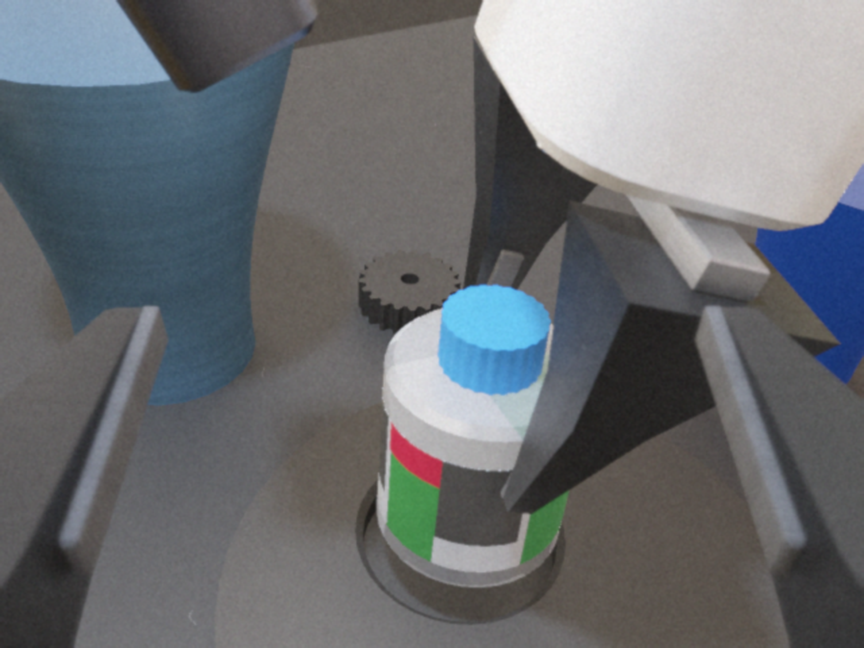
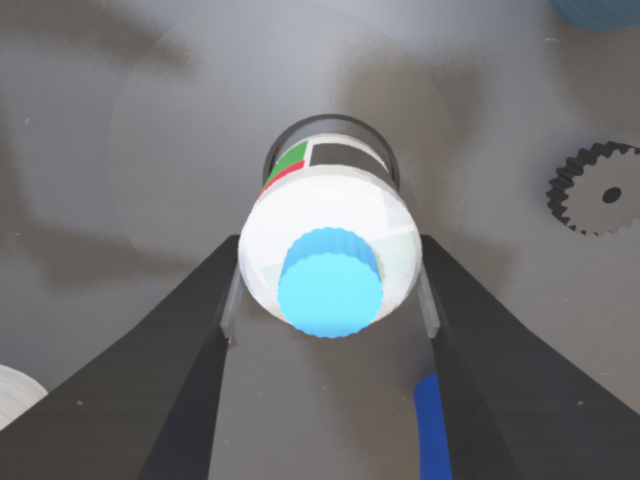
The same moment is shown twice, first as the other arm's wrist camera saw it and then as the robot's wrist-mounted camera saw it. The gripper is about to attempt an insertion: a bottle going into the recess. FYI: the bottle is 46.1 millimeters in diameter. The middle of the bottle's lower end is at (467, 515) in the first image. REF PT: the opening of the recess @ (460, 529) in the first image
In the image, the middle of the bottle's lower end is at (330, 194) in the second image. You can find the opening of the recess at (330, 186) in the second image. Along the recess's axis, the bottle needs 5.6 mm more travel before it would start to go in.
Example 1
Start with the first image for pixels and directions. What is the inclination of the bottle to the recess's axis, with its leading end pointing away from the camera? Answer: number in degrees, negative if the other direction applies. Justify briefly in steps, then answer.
If it were straight, the bottle would be seen about 39° from end-on
It's seen about 41° from end-on
Its tail end leans 41 - 39 = 2° further from the camera, so its leading end points nearer to the camera
So: -2

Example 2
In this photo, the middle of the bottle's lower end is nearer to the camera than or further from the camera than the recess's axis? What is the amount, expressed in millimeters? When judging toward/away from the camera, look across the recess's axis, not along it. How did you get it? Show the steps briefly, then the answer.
The first image: leading end at (467, 515), recess at (460, 529)
The second image: leading end at (330, 194), recess at (330, 186)
Let g be the gap along the axis, d the offset away from the first image's camera, and s the offset to the right in the first image
s ≈ 1.2 mm
In the first image it looks 3.7 mm out along the axis: 0.61 g + 0.79 d = 3.7
In the second image it looks 0.2 mm across the axis (right is positive): 0.98 d - 0.19 s = 0.2
Solving: g = 5.5 mm, d = 0.4 mm
So: 0.4 mm further

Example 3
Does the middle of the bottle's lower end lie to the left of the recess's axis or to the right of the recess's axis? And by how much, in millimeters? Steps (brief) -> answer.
Leading end at (467, 515), recess at (460, 529)
Gap along the axis ≈ 5.6 mm
Pushed straight in, it lands at (465, 529)
Its miss has a component of 4.7 px to the right
Scale that way ≈ 3.89 px/mm
Offset = 4.7 / 3.89 = 1.2 mm
So: 1.2 mm right
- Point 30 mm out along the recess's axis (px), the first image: (472, 450)
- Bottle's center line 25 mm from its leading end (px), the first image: (477, 445)
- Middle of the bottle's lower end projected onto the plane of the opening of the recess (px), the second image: (330, 189)
